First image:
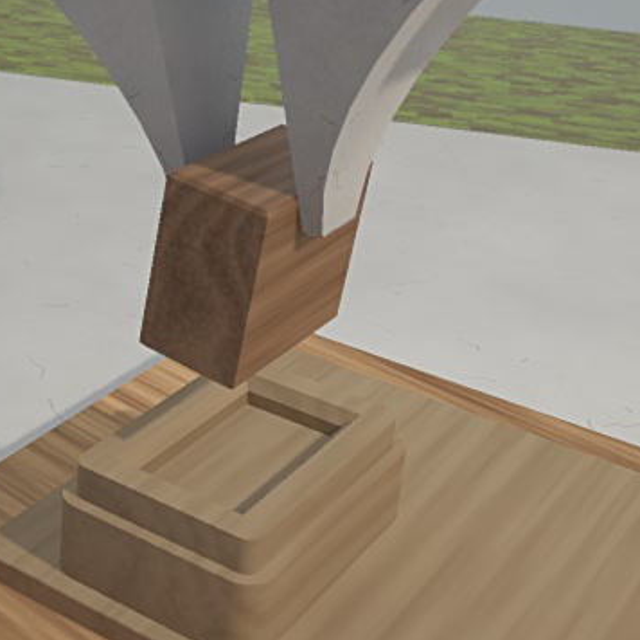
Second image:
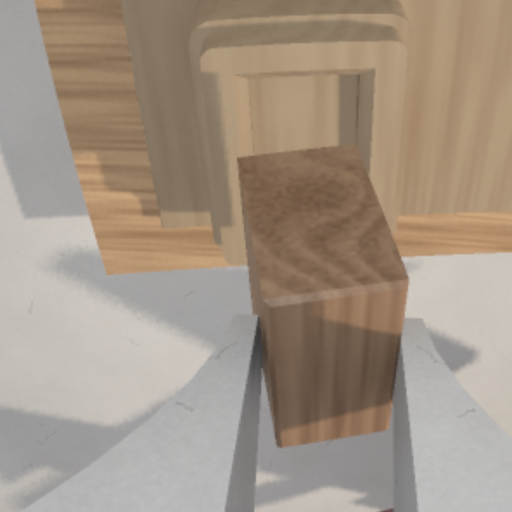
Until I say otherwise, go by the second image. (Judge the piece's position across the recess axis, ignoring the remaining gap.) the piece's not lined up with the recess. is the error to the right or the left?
to the left

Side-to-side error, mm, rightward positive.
-2.1 mm

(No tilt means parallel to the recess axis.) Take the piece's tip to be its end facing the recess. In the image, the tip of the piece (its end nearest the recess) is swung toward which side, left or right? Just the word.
left
